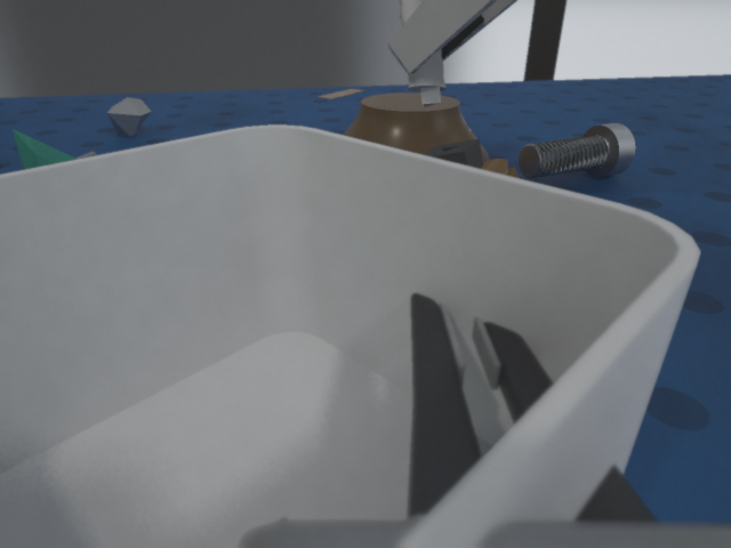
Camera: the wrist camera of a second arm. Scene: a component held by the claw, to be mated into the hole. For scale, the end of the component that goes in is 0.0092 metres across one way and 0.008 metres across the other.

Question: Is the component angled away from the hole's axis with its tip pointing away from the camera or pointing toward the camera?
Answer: toward
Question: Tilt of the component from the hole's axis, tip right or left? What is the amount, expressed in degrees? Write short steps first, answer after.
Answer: Tip at (429, 104)
30 mm back along its center line: (421, 35)
If it were straight, that would be at (415, 33)
The difference has a component of 5.6 px right
At about 2.34 px/mm, that's 5.6 / 2.34 = 2.4 mm
Its back end leans asin(2.4 / 30) = 5° that way, so its tip points left
Final answer: left, 5 degrees
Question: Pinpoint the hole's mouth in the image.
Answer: (448, 148)
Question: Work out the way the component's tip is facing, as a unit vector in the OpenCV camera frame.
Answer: [0.13, 0.98, 0.14]
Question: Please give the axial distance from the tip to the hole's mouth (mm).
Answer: 22.2 mm
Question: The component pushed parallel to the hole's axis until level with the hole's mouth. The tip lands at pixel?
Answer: (438, 153)
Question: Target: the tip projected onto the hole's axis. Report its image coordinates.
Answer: (440, 100)
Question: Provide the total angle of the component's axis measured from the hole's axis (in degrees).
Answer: 15 degrees
